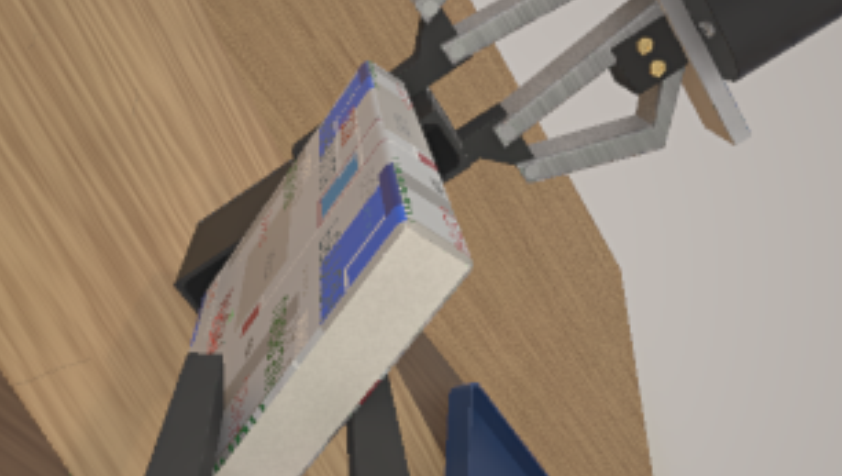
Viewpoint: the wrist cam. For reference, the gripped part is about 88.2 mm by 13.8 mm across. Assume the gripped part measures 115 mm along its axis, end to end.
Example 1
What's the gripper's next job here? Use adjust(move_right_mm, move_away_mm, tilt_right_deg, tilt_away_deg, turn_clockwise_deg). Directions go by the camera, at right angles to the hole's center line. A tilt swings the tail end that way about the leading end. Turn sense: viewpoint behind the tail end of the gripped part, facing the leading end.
adjust(6.1, 8.5, -1, -1, 21)
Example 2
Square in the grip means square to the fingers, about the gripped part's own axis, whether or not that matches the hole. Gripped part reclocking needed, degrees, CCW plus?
+31°
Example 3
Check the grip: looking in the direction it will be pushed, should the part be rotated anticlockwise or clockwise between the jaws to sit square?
It should be rotated anticlockwise between the jaws.
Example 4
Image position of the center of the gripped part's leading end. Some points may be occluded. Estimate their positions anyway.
(297, 199)
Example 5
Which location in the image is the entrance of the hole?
(316, 227)
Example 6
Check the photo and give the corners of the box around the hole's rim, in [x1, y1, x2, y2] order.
[181, 119, 463, 323]
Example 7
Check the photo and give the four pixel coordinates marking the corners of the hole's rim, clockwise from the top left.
(181, 285), (433, 119), (463, 164), (212, 323)
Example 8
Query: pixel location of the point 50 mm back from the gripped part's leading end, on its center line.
(292, 274)
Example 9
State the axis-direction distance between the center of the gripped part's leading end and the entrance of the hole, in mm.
0.5 mm
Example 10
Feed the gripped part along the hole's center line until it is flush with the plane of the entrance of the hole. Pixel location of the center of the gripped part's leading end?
(297, 198)
